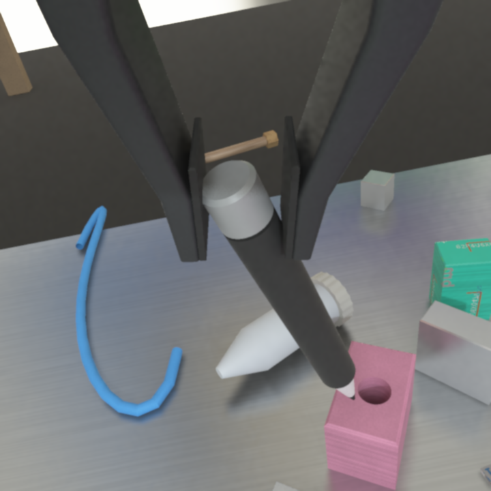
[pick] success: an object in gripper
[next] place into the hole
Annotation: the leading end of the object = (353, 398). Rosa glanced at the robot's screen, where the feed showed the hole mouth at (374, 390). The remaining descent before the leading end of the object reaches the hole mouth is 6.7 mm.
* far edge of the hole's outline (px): (374, 376)
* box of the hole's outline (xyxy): [357, 376, 391, 404]
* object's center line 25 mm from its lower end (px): (338, 373)
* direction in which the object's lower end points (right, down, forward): [0.37, 0.59, 0.72]
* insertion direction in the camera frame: [0.15, 0.79, 0.59]
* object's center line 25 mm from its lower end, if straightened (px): (352, 356)
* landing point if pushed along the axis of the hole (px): (353, 408)

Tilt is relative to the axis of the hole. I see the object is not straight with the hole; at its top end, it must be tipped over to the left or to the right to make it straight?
It must be tipped to the right.

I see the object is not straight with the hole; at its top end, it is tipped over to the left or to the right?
It is tipped to the left.

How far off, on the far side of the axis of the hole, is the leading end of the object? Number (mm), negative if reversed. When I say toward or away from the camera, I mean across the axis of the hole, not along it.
-9.2

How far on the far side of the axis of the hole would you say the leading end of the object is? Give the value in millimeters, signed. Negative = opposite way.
-9.2

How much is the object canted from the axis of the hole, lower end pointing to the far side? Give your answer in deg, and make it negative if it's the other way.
16

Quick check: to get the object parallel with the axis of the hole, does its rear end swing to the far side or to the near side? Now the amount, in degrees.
far side, 16 degrees

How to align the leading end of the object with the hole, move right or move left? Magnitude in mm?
right, 8.0 mm
